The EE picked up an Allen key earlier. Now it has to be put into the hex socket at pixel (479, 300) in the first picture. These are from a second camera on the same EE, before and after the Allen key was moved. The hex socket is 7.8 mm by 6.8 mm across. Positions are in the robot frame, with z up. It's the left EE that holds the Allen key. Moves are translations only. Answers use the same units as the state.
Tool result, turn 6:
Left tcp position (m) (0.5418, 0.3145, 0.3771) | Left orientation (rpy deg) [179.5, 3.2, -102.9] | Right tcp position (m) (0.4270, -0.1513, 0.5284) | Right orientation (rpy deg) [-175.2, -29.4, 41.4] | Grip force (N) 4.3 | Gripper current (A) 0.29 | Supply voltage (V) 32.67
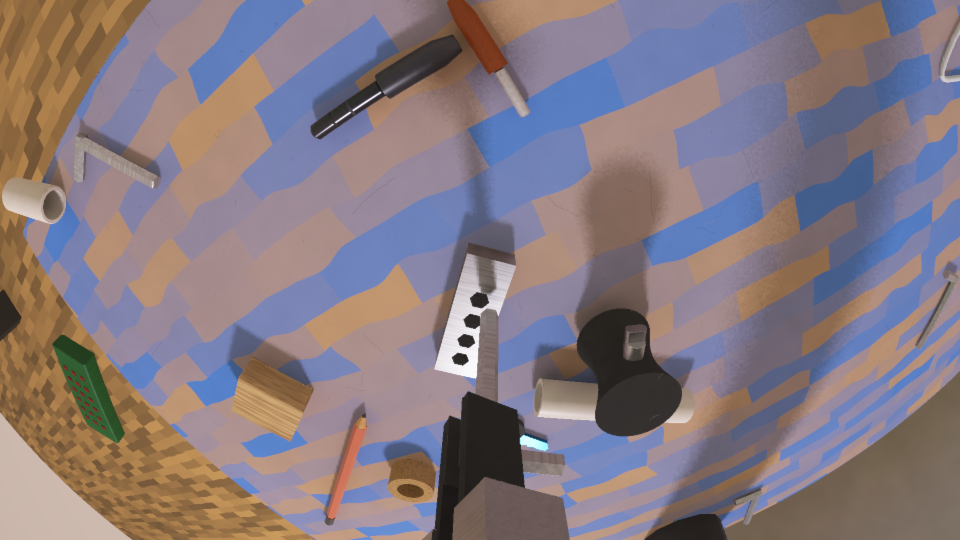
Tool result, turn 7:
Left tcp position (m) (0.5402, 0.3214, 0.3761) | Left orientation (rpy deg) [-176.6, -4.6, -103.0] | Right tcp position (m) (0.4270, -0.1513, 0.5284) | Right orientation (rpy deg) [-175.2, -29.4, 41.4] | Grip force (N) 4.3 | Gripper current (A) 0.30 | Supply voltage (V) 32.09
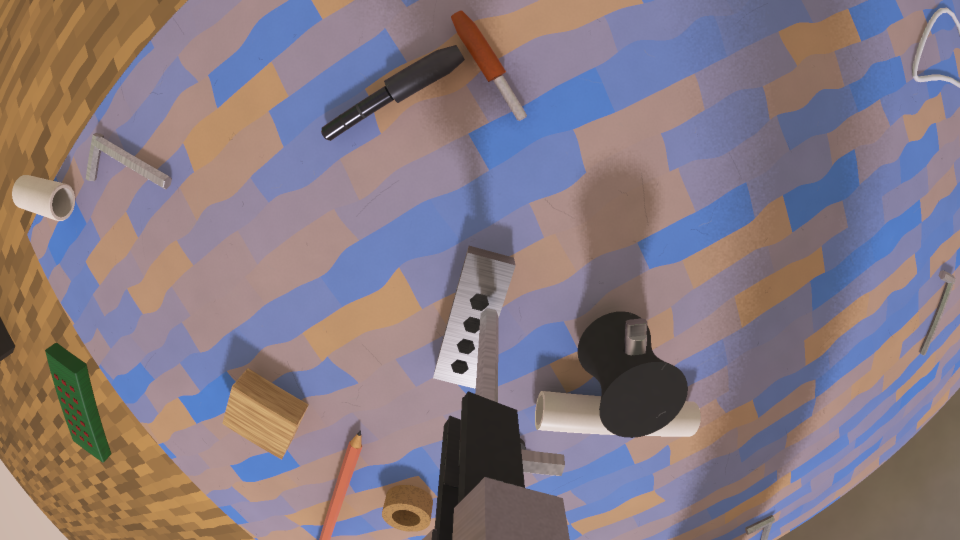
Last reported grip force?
4.3 N
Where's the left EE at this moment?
(0.5402, 0.3214, 0.3761)
